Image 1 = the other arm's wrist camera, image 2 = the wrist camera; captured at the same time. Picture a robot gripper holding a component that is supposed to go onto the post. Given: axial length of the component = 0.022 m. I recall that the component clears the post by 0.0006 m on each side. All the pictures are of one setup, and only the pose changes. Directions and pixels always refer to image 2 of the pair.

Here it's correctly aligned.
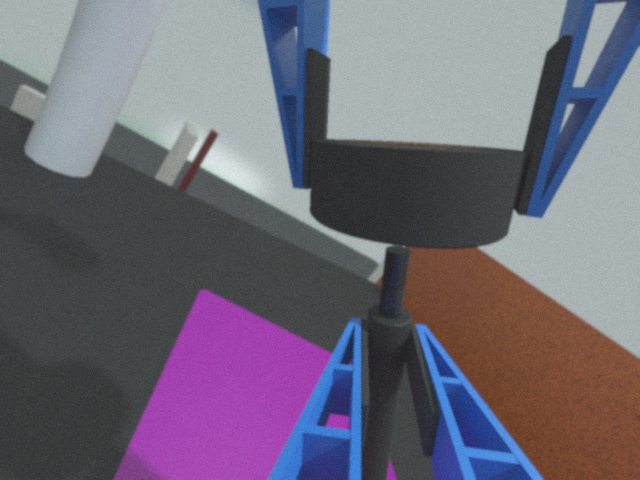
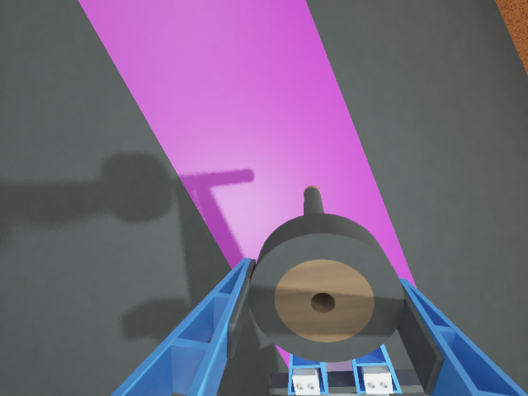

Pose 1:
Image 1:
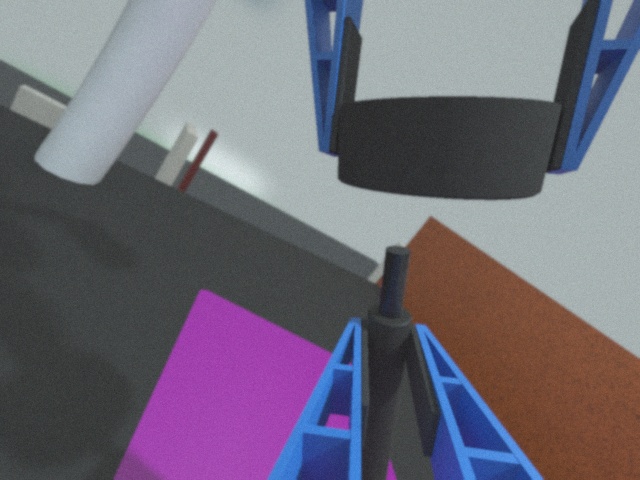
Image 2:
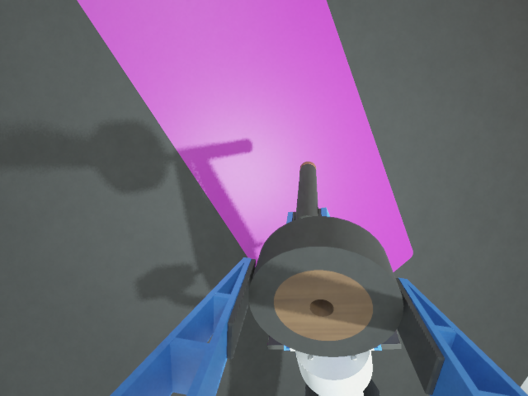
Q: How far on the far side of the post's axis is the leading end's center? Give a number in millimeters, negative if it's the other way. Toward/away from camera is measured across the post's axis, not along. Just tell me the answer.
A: -5.4
